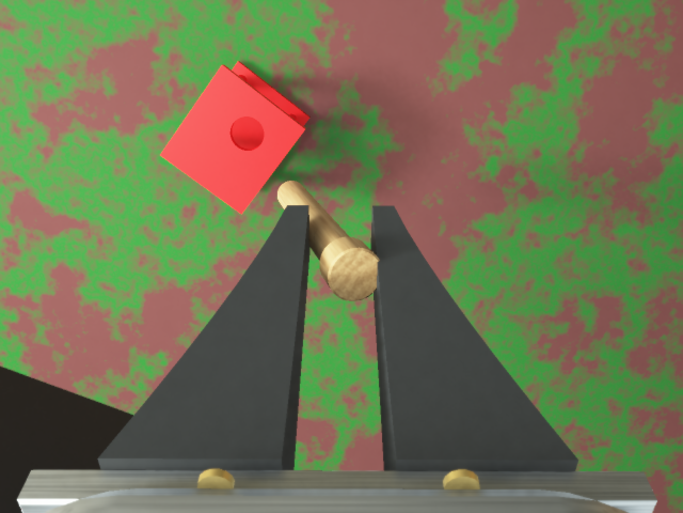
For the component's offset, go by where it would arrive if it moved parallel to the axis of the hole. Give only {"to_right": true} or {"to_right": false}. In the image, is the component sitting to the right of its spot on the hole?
{"to_right": true}
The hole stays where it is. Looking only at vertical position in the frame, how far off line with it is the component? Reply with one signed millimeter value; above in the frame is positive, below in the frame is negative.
-18.2 mm
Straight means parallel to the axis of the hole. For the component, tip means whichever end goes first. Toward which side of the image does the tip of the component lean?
Left
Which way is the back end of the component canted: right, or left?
It's canted right.
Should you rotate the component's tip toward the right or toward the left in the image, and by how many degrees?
Toward the right, 14°
